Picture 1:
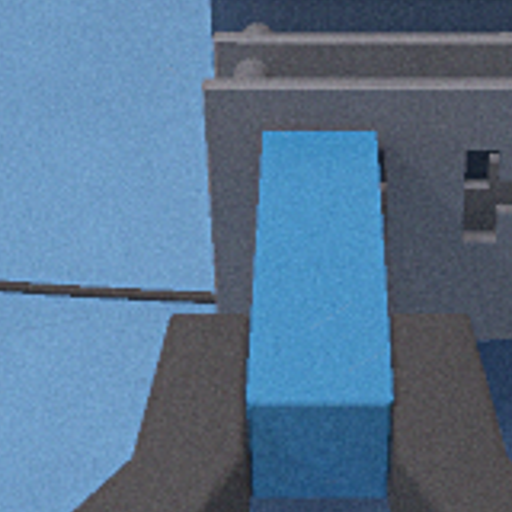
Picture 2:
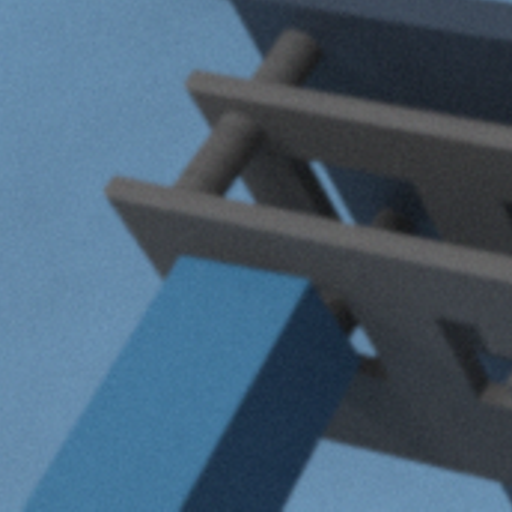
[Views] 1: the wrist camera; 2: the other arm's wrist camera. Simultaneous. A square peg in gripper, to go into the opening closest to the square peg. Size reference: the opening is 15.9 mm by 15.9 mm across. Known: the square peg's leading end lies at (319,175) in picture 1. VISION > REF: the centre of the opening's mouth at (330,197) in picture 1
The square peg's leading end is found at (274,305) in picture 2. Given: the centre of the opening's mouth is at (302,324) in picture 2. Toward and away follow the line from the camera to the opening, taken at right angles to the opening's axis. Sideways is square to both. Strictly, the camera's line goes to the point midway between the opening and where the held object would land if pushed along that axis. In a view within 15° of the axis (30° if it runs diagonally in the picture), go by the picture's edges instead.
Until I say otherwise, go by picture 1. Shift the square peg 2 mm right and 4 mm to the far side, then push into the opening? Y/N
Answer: No. Swing the square peg's tail end 2 deg left and 2 deg to the near side, pivoting on its tip. Then make that move, and slide it straight in.
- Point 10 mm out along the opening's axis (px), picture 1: (327,237)
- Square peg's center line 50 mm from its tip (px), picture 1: (319,431)
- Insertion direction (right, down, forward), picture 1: [0.03, -0.40, 0.92]
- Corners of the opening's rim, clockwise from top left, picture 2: (210,265), (340,293), (392,382), (267,352)
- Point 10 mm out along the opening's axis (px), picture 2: (249,408)
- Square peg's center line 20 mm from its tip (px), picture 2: (170,486)
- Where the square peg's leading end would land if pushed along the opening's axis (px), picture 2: (278,300)
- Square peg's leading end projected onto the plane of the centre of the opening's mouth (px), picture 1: (319,173)

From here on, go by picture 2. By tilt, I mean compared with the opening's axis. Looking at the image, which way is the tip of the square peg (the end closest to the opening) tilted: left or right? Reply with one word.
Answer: left

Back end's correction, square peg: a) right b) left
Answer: b
